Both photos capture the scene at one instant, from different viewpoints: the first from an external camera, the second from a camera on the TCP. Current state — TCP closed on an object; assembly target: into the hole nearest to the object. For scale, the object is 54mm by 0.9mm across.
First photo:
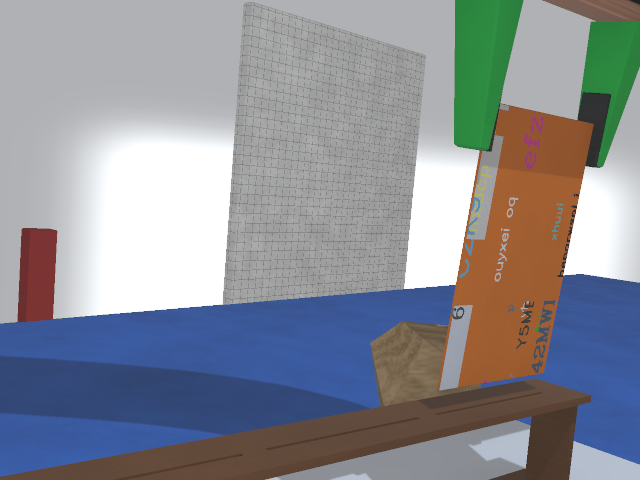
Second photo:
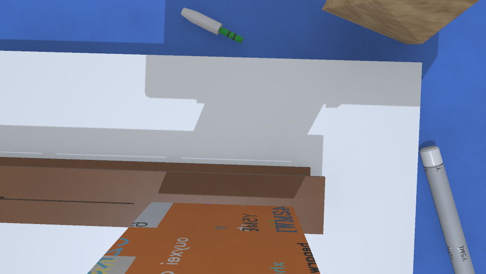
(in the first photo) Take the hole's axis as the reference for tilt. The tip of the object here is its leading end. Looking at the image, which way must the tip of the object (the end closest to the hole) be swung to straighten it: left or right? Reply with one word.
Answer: right
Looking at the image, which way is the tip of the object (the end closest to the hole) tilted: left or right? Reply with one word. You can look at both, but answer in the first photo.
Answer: left
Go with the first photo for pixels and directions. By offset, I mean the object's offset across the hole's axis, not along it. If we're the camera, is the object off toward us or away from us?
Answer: away from us
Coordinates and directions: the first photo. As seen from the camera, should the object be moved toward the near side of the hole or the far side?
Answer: near
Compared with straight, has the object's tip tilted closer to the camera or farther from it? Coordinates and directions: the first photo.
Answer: Farther from the camera.
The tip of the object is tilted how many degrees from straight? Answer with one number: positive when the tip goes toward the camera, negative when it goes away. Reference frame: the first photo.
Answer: -3°
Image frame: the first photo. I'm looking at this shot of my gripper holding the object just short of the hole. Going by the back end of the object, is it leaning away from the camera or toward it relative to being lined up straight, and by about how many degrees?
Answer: Toward the camera, 3°
